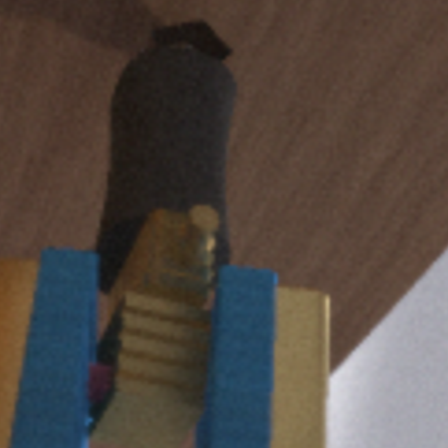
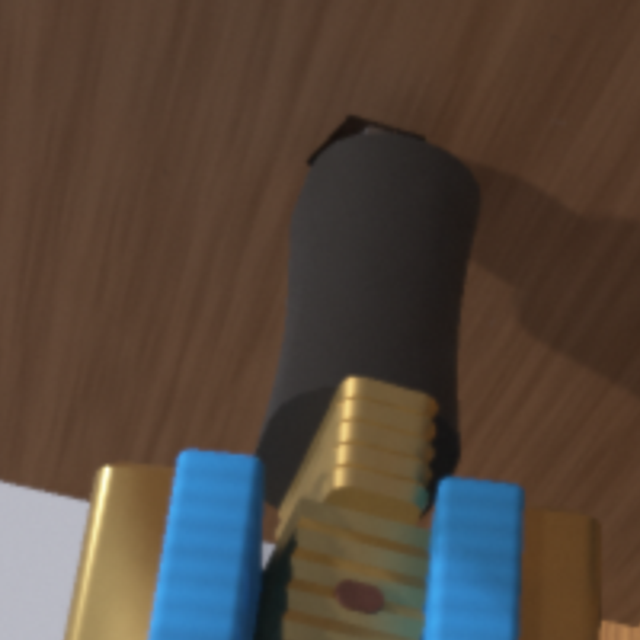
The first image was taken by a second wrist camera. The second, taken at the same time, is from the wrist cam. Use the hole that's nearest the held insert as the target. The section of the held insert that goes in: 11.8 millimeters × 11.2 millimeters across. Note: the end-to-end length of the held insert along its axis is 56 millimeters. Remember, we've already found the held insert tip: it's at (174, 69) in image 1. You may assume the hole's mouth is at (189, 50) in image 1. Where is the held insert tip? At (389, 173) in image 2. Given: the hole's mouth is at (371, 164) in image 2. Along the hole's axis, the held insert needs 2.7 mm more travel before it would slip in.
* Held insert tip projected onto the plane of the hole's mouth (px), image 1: (176, 56)

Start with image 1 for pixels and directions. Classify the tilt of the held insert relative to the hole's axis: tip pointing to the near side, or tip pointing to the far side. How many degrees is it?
Near side, 1°
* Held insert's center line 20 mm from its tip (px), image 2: (369, 337)
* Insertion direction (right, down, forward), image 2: [0.08, -0.88, 0.47]

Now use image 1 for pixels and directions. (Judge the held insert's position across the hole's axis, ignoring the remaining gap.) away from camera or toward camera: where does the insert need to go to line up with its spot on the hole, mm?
toward camera, 1.6 mm

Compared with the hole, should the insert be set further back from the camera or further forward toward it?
Further forward
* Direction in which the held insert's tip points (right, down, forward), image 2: [0.10, -0.87, 0.48]
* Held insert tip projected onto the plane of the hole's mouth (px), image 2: (391, 153)
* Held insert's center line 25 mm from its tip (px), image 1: (163, 208)

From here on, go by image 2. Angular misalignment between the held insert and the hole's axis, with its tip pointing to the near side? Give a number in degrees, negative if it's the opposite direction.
-1
